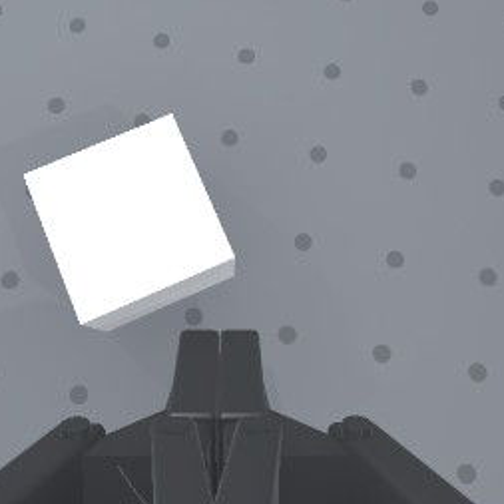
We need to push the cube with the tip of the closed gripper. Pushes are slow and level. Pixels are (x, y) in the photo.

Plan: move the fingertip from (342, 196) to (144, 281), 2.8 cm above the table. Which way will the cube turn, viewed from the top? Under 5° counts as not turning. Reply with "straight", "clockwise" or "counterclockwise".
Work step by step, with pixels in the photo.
In the photo, it goes mostly left.
The center of mass is at (137, 229). Projected to the push's height, it's at (130, 219).
The push's line passes below the center of mass.
Pushing left, below the center of mass, turns it clockwise.
Answer: clockwise
